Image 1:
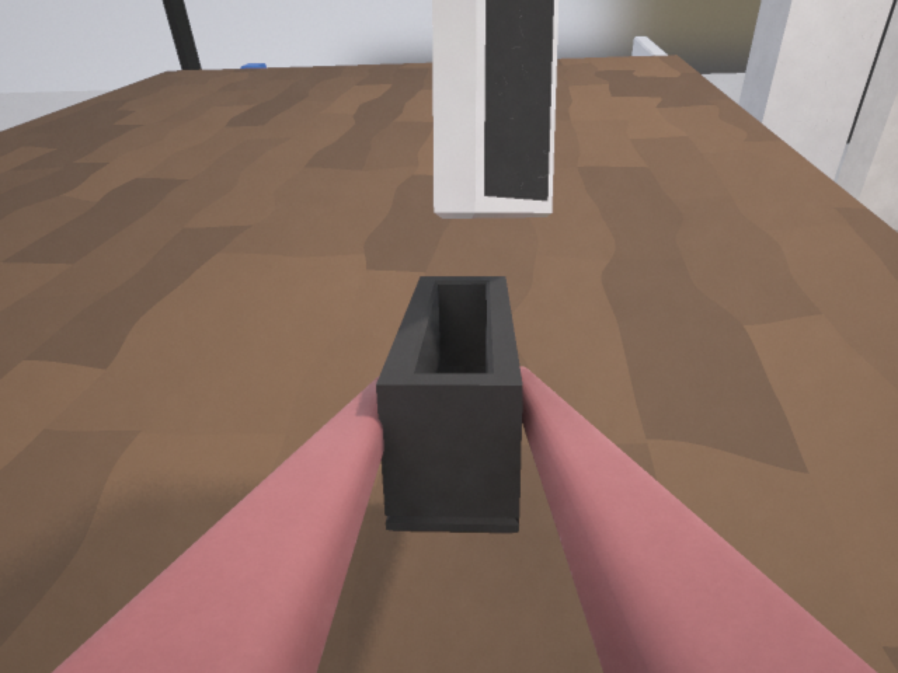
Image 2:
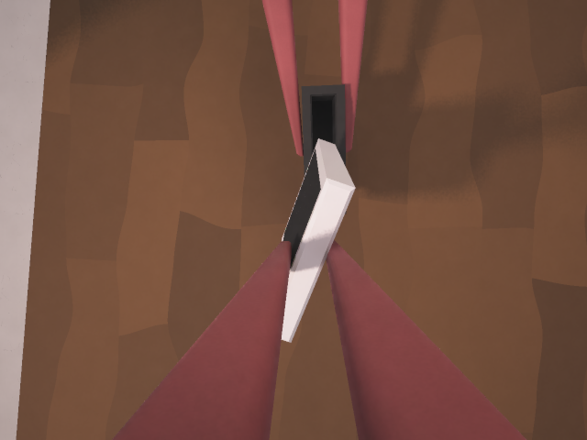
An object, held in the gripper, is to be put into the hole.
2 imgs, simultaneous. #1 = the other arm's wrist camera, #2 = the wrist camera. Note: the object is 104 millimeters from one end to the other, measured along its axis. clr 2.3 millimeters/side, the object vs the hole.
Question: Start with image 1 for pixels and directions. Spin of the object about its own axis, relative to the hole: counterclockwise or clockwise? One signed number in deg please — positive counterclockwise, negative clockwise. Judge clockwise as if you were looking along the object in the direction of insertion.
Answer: -21
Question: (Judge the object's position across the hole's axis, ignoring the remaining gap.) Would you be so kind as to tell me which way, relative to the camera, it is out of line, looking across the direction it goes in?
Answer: Away from the camera
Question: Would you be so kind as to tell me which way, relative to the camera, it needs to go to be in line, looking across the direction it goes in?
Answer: Toward the camera
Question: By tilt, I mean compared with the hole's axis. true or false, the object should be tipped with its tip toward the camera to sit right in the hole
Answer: false
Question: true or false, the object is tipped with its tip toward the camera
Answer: true
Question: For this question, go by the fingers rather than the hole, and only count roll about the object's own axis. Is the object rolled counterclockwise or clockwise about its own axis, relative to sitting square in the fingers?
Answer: Clockwise
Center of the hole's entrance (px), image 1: (457, 316)
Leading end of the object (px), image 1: (502, 217)
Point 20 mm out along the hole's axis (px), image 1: (456, 238)
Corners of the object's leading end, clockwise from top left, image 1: (442, 218), (524, 217), (546, 217), (471, 218)
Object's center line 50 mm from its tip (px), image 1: (505, 23)
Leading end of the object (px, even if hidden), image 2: (307, 192)
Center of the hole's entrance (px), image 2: (324, 152)
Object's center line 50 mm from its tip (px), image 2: (307, 219)
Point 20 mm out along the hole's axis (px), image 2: (326, 152)
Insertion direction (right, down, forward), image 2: [0.03, -0.19, 0.98]
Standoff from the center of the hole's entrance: 21.3 mm
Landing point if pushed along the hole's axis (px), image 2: (307, 188)
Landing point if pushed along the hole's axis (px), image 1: (502, 291)
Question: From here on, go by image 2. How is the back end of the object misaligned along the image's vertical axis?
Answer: Tilted down
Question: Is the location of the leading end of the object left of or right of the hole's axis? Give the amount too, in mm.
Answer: Left, 11.2 mm
